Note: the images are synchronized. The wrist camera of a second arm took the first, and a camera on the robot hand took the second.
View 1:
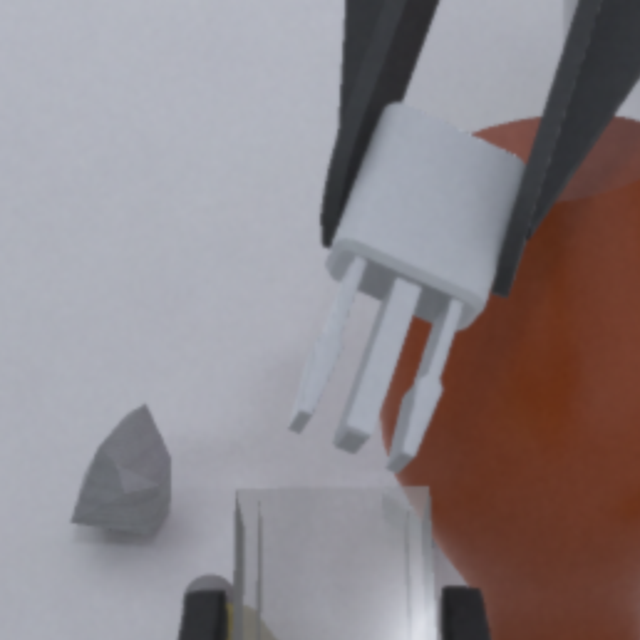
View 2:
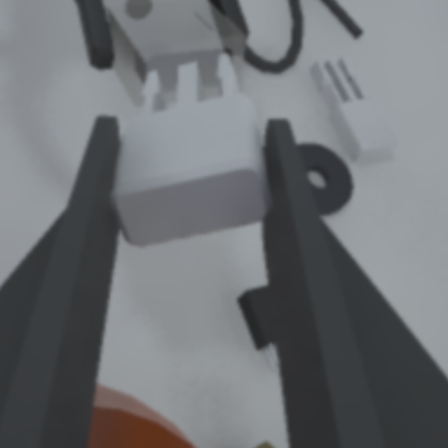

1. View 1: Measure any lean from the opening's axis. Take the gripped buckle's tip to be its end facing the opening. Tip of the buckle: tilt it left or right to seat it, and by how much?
Right by 19°

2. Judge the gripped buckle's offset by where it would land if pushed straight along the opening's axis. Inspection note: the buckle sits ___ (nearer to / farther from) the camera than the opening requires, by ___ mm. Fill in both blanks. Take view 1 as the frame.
Nearer to, 2 mm

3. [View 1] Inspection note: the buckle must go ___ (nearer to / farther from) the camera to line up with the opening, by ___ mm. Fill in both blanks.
Farther from, 2 mm

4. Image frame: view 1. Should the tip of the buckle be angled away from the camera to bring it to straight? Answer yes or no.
no

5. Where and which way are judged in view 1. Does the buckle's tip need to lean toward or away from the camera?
It needs to lean toward the camera.

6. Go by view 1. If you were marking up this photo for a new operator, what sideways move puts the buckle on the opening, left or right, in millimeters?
Left, 2 mm

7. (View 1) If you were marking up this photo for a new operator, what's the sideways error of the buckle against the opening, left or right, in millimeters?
Right, 2 mm
